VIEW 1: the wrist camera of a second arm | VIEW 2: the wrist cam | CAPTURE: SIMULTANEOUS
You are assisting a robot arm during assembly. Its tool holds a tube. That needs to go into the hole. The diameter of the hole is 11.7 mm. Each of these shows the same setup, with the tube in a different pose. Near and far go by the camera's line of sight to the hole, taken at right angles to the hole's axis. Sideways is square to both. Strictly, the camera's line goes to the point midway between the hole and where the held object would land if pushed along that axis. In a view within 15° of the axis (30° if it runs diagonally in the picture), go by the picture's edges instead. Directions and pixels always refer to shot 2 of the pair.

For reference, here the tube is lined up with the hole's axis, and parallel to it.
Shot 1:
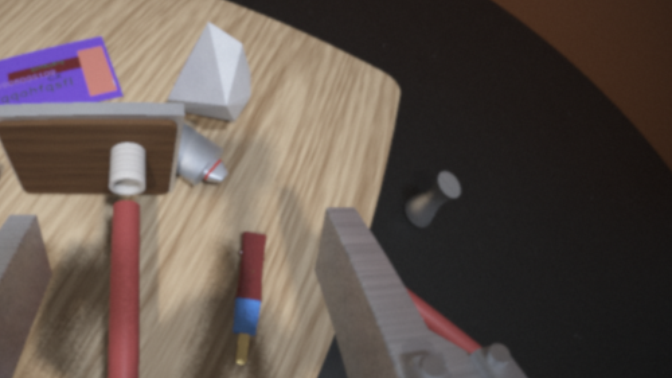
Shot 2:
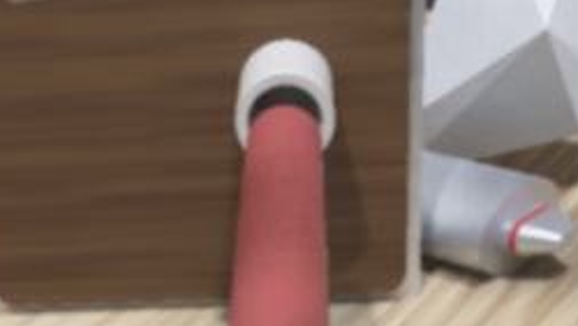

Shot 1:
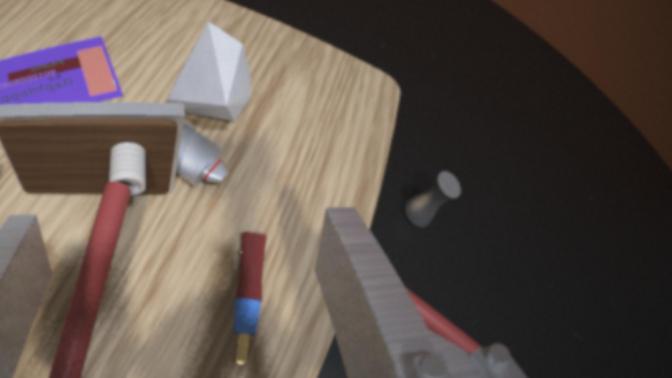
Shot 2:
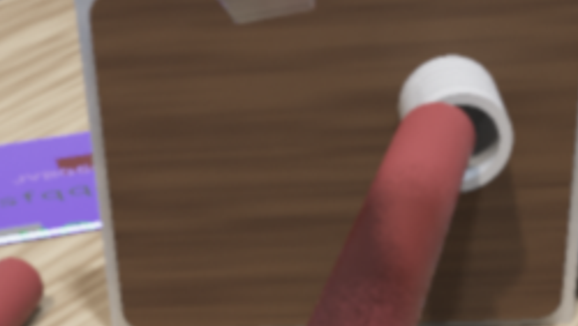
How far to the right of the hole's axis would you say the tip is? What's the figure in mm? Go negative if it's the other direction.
-3
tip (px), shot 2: [435, 139]
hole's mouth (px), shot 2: [459, 142]
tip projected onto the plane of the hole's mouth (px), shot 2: [434, 134]

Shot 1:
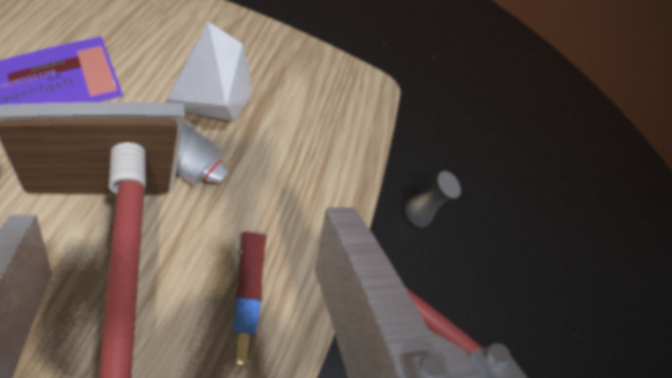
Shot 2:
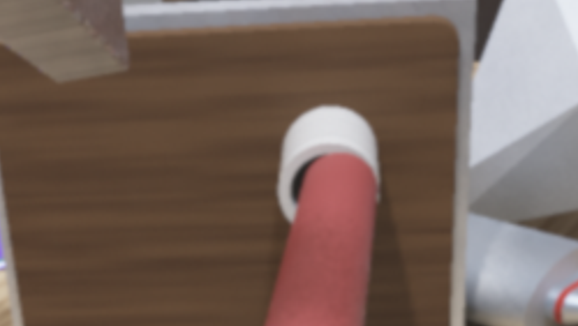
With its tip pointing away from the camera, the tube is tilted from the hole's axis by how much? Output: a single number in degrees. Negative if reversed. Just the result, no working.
3.1
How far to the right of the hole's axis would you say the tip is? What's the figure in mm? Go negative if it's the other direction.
2
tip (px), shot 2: [340, 188]
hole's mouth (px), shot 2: [328, 190]
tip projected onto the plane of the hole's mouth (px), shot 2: [340, 186]

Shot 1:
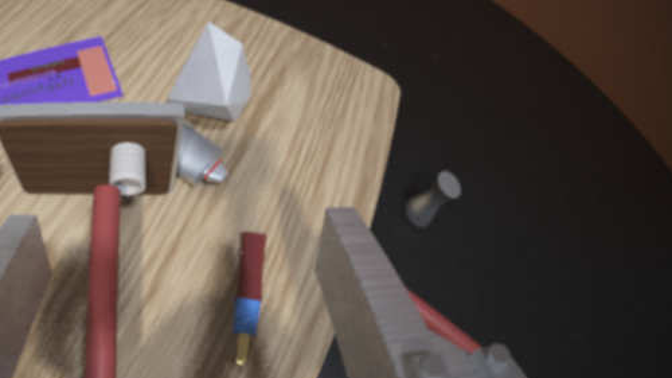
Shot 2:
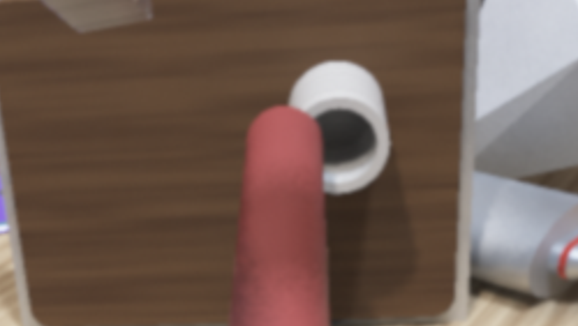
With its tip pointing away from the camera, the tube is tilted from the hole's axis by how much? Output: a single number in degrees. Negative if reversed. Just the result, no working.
0.0
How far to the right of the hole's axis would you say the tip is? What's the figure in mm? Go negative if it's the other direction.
-8
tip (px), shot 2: [284, 142]
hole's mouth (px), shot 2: [338, 145]
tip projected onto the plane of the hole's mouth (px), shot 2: [284, 134]

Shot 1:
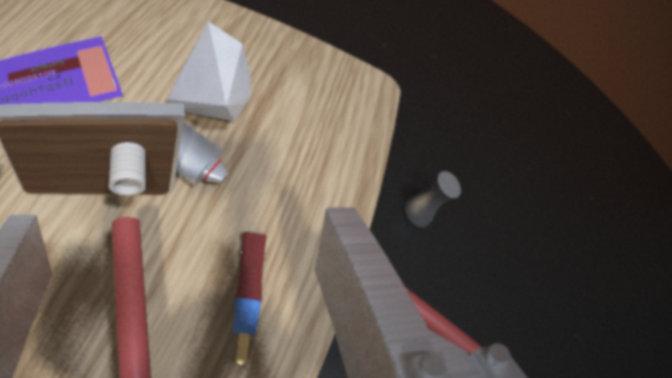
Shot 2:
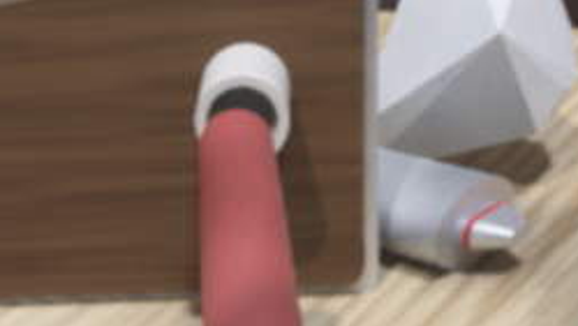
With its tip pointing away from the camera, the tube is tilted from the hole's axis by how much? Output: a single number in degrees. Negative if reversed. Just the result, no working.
0.7
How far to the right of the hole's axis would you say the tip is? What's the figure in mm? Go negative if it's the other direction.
0
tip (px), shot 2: [236, 145]
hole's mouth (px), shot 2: [242, 121]
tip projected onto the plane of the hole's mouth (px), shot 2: [241, 106]

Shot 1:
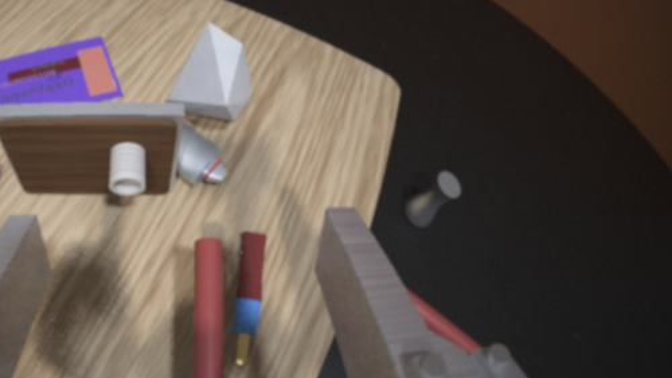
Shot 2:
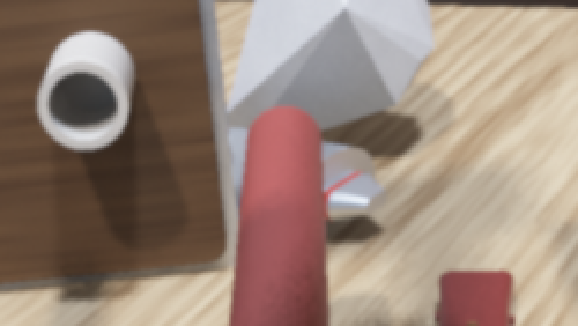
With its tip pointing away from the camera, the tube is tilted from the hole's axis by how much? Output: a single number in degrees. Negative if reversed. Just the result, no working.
-0.6
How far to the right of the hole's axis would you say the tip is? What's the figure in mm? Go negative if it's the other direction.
32
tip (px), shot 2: [284, 142]
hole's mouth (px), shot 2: [82, 106]
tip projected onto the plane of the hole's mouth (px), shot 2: [279, 90]
